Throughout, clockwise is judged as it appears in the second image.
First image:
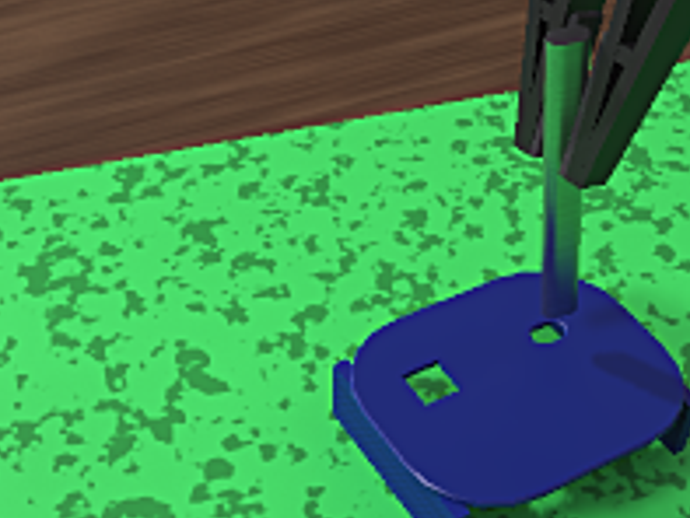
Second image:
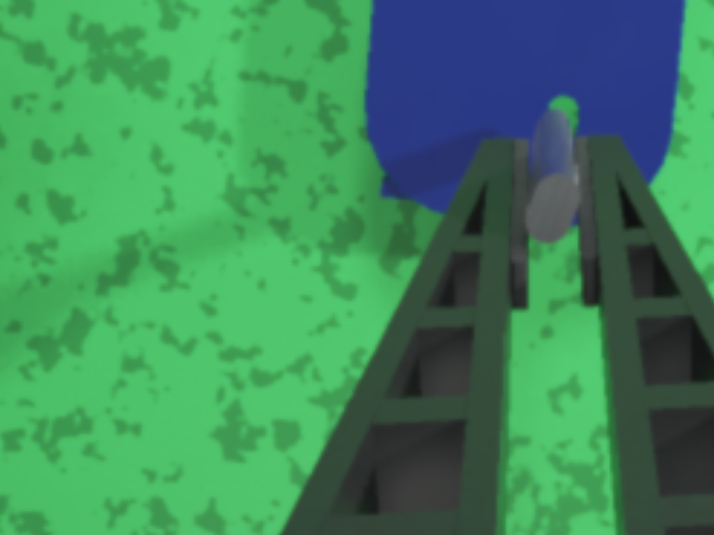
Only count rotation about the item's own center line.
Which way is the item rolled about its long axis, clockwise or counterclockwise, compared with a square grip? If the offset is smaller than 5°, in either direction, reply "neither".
clockwise
